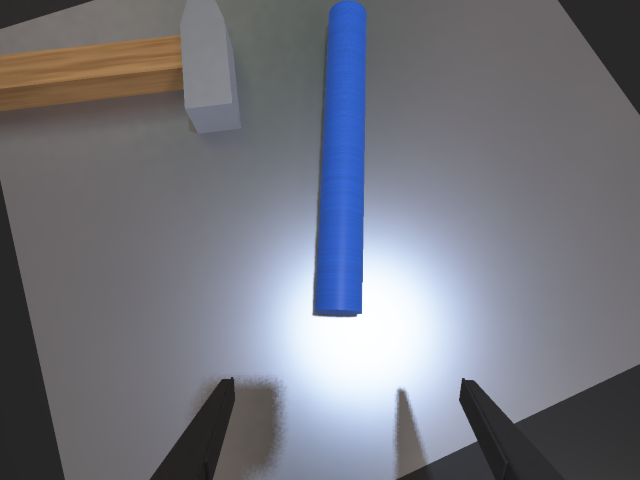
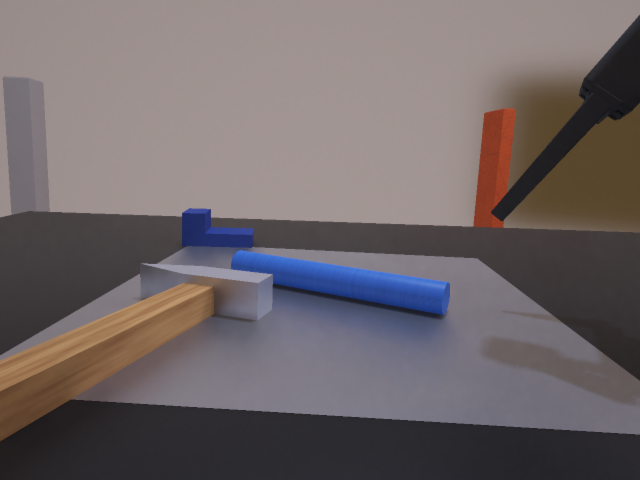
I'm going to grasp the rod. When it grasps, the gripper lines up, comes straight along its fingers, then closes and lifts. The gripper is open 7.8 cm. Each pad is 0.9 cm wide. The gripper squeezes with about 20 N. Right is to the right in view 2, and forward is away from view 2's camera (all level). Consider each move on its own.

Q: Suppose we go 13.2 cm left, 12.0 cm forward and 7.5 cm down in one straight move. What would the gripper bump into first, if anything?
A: The rod

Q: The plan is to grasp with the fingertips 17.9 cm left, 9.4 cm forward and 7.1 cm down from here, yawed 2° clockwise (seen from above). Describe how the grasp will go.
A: It's held firmly, and lifts cleanly.

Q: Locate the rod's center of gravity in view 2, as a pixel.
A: [331, 279]

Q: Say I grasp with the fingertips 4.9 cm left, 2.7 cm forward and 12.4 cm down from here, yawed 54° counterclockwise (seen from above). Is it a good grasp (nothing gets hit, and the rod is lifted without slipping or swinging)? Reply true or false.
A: false

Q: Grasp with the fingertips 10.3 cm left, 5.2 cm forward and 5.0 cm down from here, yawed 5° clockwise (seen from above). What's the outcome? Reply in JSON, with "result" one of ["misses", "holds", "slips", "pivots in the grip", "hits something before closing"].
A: {"result": "misses"}

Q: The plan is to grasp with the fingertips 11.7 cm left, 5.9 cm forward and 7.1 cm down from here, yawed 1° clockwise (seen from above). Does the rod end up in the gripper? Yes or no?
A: Yes

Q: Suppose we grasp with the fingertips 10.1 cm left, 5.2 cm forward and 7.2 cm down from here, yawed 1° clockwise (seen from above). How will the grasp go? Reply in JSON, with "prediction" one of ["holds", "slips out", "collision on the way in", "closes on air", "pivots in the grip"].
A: {"prediction": "holds"}

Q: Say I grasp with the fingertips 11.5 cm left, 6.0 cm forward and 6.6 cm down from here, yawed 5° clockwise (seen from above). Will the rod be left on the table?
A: No

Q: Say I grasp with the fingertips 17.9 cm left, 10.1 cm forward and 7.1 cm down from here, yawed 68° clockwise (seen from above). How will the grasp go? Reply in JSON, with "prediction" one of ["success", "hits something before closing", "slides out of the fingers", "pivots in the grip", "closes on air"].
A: {"prediction": "slides out of the fingers"}

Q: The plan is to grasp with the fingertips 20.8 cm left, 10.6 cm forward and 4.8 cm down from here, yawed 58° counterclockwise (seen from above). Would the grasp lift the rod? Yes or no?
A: No

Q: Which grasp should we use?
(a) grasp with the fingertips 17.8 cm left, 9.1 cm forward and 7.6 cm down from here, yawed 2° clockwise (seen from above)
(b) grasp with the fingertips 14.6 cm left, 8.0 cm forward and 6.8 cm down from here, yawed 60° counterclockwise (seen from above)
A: (a)

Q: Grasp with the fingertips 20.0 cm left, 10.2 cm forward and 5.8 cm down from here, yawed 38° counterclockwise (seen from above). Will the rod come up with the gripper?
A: No
